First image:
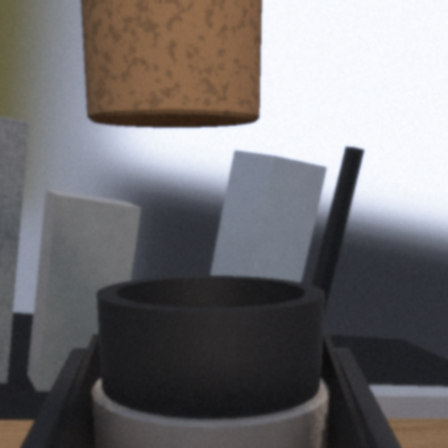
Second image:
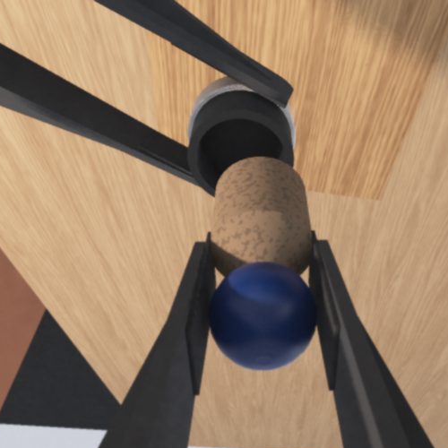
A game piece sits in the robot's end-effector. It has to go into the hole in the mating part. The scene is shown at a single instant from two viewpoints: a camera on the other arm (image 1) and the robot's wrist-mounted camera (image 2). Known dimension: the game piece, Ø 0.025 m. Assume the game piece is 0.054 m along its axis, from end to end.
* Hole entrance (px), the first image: (210, 290)
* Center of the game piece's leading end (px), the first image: (174, 121)
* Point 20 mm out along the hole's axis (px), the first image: (210, 149)
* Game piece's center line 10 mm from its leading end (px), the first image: (173, 45)
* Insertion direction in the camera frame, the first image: [0.00, 0.95, 0.31]
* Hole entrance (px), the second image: (241, 161)
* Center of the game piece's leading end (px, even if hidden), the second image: (260, 196)
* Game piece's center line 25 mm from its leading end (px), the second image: (262, 256)
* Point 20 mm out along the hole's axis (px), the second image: (239, 196)
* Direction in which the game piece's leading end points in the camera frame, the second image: [-0.05, -0.69, 0.72]
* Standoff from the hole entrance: 24 mm
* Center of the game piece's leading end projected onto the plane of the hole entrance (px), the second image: (260, 152)
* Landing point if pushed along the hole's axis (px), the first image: (177, 286)
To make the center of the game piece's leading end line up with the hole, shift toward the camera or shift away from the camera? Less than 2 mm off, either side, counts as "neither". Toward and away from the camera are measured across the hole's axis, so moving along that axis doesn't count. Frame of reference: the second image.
Away
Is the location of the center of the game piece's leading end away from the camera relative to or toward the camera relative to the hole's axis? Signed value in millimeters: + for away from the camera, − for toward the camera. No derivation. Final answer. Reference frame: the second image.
-3
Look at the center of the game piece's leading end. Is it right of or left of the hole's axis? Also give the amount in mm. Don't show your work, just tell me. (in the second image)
6 mm right
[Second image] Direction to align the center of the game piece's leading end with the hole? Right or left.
Left
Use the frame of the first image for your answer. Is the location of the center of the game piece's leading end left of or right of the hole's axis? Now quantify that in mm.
5 mm left
